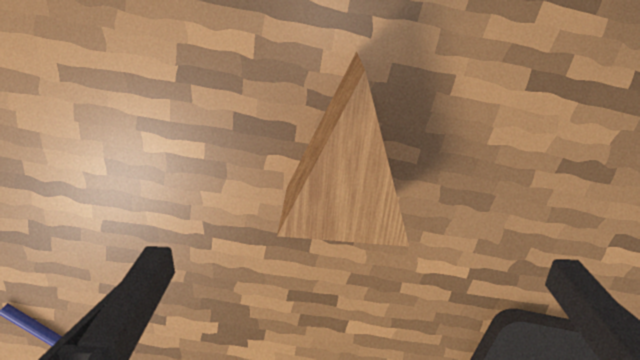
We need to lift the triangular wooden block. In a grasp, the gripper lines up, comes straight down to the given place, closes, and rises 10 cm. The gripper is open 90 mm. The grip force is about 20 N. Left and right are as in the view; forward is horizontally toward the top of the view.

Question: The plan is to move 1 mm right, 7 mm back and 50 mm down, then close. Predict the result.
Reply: It's held firmly, and lifts cleanly.

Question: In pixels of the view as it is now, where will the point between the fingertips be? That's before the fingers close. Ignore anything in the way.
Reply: (351, 194)

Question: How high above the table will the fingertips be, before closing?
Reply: 37 mm

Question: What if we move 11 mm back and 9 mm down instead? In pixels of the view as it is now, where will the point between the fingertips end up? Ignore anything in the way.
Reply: (356, 279)

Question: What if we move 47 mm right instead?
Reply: (556, 267)

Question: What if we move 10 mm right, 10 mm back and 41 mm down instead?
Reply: (379, 216)

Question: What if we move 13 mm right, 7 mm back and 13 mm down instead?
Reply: (404, 259)

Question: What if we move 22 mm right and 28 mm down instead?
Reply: (425, 208)

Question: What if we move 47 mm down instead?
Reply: (351, 180)
